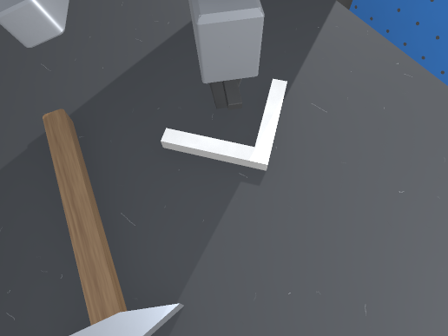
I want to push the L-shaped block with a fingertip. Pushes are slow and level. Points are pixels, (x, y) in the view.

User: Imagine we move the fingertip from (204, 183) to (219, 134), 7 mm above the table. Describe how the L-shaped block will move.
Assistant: It slides, and turns clockwise by about 15° (seen from above).

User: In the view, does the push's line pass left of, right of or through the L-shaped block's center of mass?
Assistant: Left of it

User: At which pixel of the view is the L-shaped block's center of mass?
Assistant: (241, 133)

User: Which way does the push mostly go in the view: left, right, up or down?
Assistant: up
